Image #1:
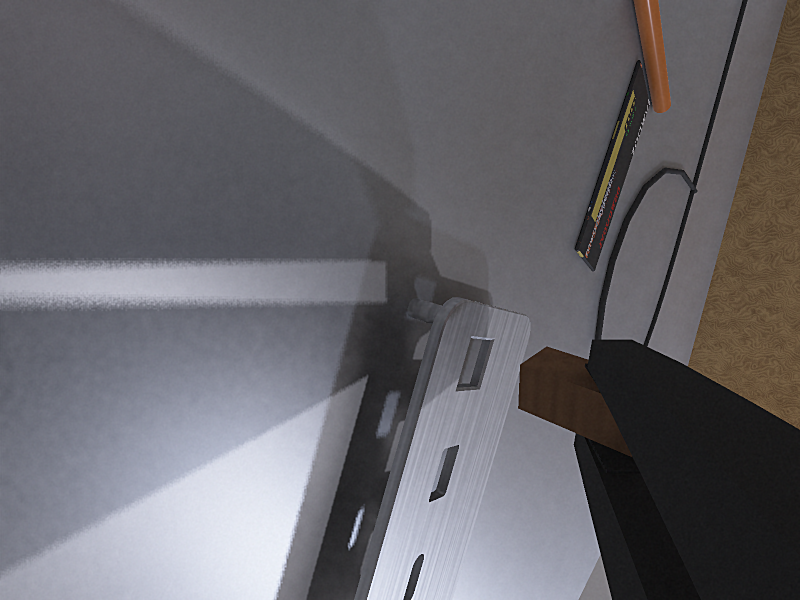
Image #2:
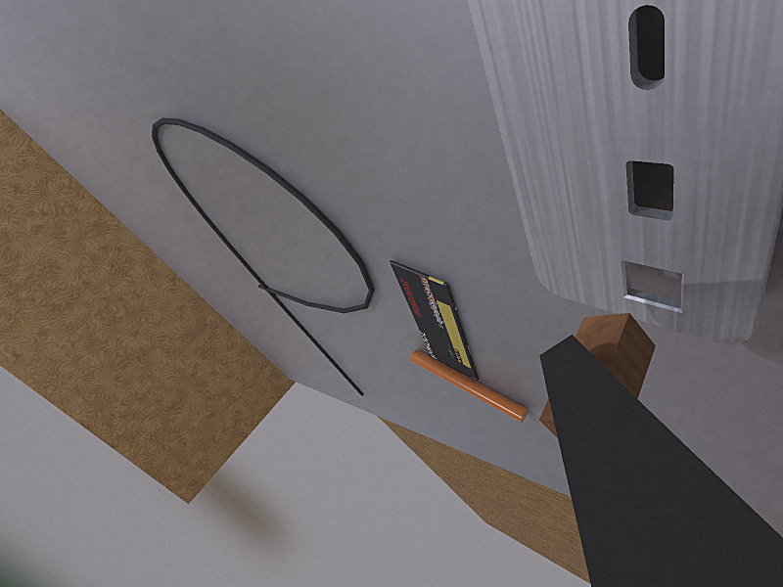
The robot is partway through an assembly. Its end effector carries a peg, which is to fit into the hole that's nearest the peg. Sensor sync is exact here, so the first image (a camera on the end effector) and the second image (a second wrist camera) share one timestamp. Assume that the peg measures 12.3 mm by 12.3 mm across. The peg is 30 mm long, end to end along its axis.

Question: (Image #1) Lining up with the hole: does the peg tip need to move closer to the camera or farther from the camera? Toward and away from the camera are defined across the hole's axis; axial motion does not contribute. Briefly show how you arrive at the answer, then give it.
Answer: Image #1: tip at (532, 377), hole at (475, 363)
Image #2: tip at (618, 331), hole at (651, 286)
Let g be the gap along the axis, d the offset away from image #1's camera, and s the offset downward in image #1
s ≈ -1.8 mm
In image #1 it looks 14.2 mm out along the axis: 0.91 g + 0.41 d = 14.2
In image #2 it looks -1.3 mm across the axis (right is positive): -0.98 d - 0.19 s = -1.3
Solving: g = 14.8 mm, d = 1.7 mm
=> closer

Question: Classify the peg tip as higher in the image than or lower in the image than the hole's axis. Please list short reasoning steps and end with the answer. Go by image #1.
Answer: Tip at (532, 377), hole at (475, 363)
Gap along the axis ≈ 14.8 mm
Pushed straight in, it lands at (480, 358)
Its miss has a component of 6.9 px up in the image
Scale that way ≈ 3.78 px/mm
Offset = 6.9 / 3.78 = 1.8 mm
=> higher

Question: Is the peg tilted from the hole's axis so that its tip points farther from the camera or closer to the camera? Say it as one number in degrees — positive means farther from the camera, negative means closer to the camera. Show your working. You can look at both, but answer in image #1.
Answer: If it were straight, the peg would be seen about 72° from end-on
It's seen about 65° from end-on
Its tail end leans 72 - 65 = 7° closer to the camera, so its tip points farther from the camera
=> 7

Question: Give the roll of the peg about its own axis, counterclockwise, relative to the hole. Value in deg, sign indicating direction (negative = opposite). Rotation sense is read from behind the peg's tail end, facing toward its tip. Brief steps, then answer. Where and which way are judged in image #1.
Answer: Across its tip, its midline runs from (531, 398) to (533, 355)
Matched to the hole, that would run from (525, 400) to (539, 353)
So it's rolled about 26° counterclockwise
=> 26
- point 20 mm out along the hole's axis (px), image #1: (548, 390)
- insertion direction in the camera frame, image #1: [-0.79, -0.25, 0.56]
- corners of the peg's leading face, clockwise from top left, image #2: (583, 317), (629, 312), (655, 345), (609, 347)
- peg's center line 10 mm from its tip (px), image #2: (606, 363)
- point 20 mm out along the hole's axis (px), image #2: (616, 345)
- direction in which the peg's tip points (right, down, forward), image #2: [0.50, -0.74, 0.44]
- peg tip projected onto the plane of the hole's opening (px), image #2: (644, 288)
